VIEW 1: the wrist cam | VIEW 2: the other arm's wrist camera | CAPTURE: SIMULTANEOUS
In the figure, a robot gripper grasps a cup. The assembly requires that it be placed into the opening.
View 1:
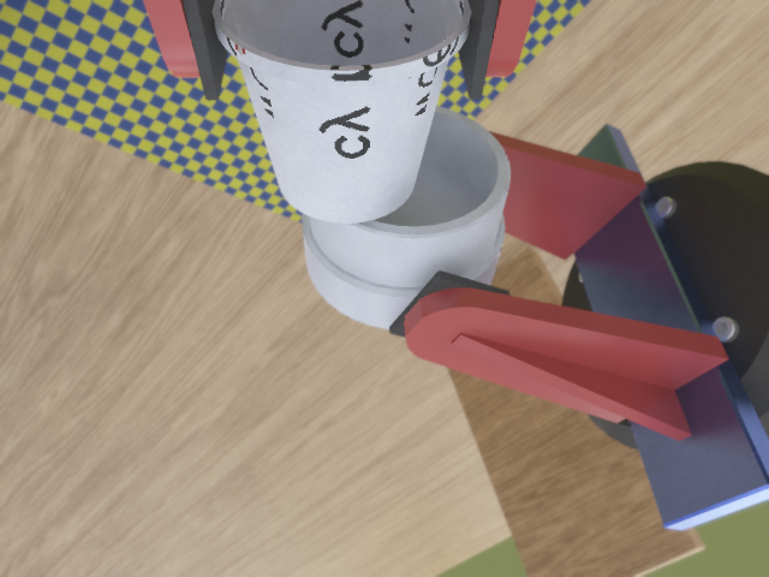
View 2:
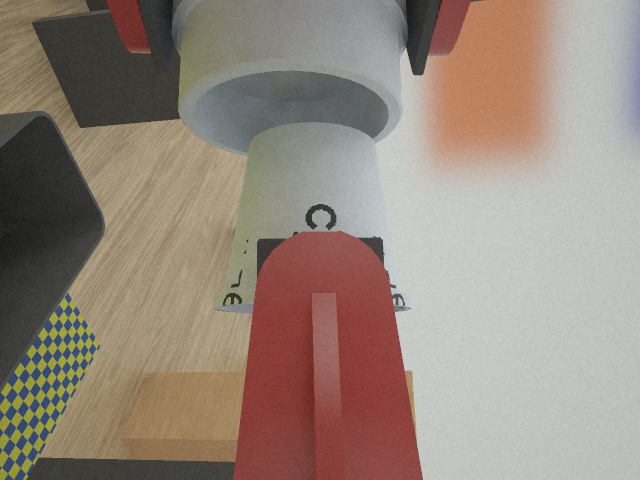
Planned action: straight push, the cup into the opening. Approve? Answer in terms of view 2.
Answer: Not yet. Shift the cup 3.5 mm to the left and 10.5 mm toward the viewer. Then push it straight in.
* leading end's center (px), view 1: (347, 175)
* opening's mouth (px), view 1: (408, 161)
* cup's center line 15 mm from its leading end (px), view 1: (345, 94)
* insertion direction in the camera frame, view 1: [-0.03, 0.62, 0.79]
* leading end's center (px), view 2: (312, 149)
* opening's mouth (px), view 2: (291, 122)
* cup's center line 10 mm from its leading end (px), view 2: (312, 202)
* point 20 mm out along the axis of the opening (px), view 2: (292, 245)
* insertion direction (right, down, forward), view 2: [-0.02, -0.98, 0.21]
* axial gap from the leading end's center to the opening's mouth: 0.3 mm
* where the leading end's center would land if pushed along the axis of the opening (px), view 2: (312, 147)
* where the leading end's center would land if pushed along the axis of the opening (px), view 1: (347, 176)
